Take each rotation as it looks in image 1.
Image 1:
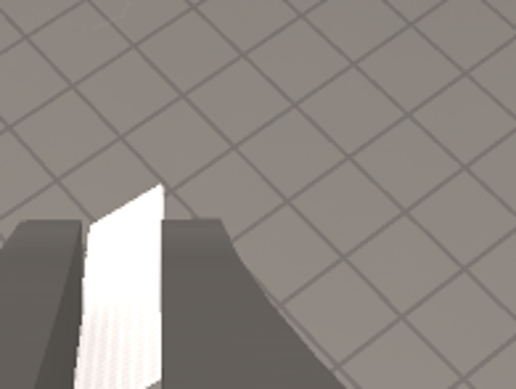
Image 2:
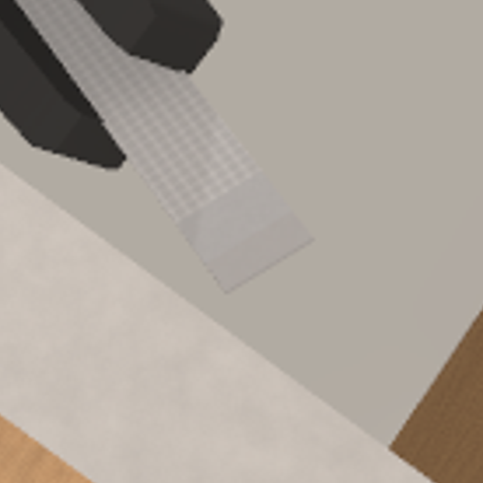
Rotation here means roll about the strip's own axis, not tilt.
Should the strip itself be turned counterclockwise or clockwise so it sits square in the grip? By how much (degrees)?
31 deg clockwise
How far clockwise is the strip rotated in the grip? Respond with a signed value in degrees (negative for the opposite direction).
-31
